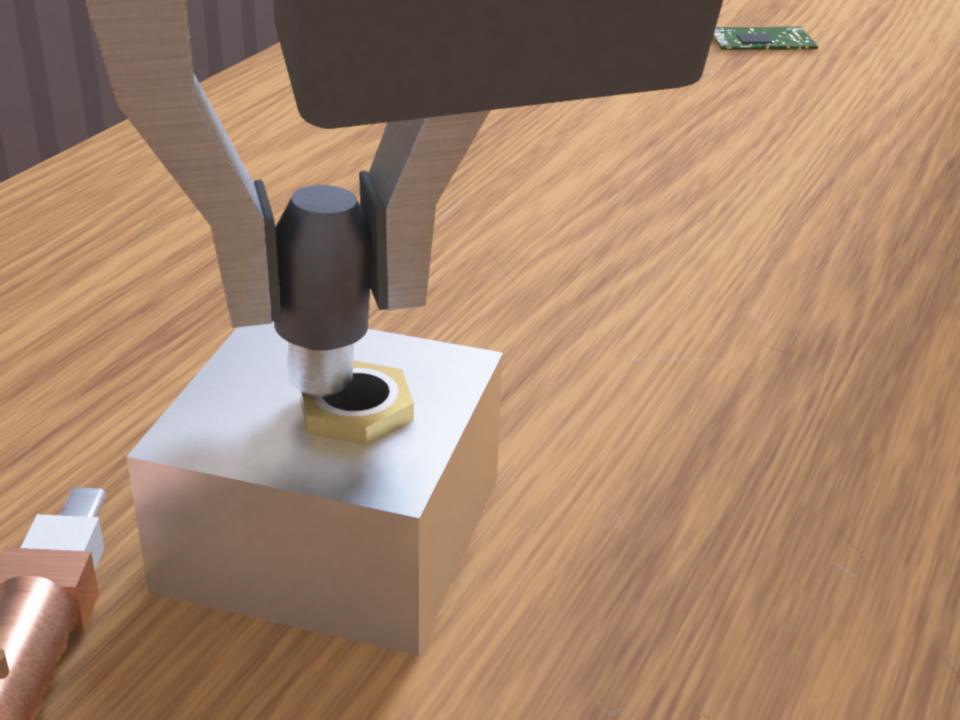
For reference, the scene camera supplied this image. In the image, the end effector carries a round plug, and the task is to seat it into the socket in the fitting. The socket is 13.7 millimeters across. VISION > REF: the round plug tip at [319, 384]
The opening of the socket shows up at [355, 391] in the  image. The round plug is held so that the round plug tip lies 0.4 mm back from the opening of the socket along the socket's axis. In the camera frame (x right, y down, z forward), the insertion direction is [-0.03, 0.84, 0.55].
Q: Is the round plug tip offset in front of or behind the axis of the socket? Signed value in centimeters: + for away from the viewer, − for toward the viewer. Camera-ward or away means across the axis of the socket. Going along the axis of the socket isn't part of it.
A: 0.26

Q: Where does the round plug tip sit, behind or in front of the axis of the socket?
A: behind

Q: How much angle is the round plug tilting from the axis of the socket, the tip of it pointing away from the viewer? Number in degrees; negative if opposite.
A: 0

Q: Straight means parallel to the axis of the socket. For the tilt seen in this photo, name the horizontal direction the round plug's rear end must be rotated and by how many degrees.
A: Left, 4°

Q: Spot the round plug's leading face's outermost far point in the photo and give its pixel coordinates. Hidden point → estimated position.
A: [319, 371]

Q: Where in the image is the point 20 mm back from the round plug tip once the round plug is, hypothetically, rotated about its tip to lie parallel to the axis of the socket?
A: [315, 298]

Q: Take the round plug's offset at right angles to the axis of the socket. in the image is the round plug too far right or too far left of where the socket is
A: too far left

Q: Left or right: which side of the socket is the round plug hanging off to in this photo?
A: left

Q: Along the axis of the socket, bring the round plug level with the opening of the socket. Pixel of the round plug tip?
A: [320, 385]

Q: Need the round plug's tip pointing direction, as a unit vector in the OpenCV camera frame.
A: [-0.09, 0.84, 0.54]
